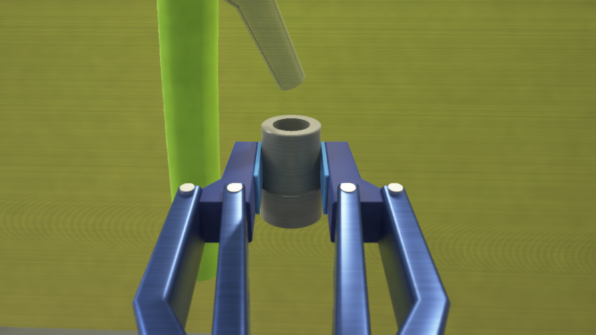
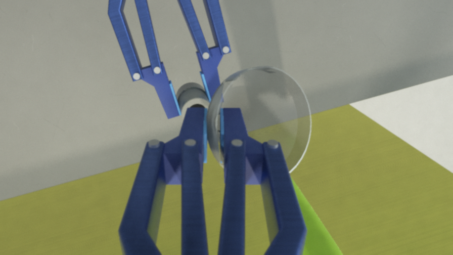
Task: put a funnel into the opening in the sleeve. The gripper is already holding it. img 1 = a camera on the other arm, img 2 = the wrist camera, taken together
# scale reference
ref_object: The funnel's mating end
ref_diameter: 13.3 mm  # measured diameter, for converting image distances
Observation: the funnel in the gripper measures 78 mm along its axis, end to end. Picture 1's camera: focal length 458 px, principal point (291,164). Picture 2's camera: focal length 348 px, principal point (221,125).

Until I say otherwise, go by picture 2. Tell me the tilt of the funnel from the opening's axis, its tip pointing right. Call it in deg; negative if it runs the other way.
-23
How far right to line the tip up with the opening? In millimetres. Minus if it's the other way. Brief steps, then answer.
Tip at (200,121), opening at (197,113)
Gap along the axis ≈ 16.4 mm
Pushed straight in, it lands at (197,113)
Its miss has a component of 0.4 px left
Scale that way ≈ 1.37 px/mm
Offset = 0.4 / 1.37 = 0.3 mm
Answer: 0.3
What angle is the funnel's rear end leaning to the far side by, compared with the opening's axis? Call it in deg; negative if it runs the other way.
-12
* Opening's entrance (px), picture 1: (291,124)
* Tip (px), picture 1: (291,81)
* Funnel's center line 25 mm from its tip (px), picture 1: (263,20)
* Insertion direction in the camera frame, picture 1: [0.00, 0.91, 0.42]
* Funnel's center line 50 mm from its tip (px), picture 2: (238,123)
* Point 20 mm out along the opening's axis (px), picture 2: (200,123)
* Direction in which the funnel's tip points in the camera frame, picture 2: [-0.48, -0.03, 0.88]
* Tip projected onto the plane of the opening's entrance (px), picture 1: (291,124)
